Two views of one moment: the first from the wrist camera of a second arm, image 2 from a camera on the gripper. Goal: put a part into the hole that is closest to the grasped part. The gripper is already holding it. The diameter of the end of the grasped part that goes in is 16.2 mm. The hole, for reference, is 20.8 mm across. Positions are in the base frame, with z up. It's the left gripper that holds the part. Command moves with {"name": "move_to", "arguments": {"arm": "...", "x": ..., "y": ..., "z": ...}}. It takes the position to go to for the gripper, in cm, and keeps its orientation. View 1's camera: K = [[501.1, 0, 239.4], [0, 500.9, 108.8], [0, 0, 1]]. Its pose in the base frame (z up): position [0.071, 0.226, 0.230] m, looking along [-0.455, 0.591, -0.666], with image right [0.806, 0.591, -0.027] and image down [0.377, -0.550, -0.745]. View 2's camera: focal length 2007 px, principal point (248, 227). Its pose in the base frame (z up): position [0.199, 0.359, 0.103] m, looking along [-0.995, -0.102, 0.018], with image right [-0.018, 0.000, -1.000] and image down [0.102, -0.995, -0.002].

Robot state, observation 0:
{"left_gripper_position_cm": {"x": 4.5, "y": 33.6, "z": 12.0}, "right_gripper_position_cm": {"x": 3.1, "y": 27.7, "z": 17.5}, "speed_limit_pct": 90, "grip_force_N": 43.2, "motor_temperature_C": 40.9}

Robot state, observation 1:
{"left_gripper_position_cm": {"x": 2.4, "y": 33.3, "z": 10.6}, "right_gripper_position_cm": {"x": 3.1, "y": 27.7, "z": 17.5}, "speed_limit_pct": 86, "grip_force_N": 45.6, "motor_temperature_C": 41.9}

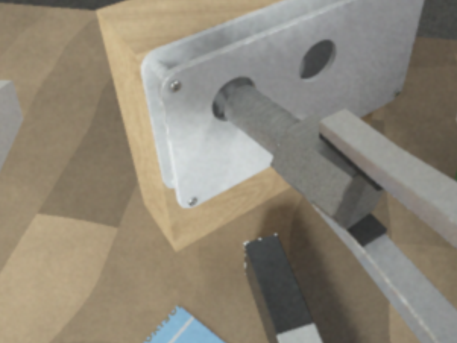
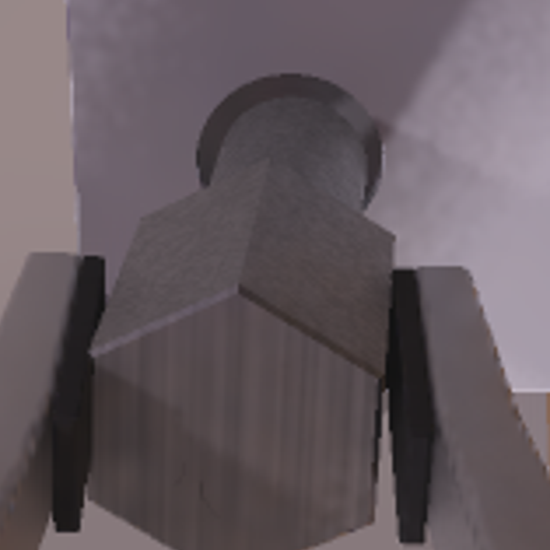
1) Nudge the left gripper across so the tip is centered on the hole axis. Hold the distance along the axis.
{"name": "move_to", "arguments": {"arm": "left", "x": 2.4, "y": 33.2, "z": 10.6}}
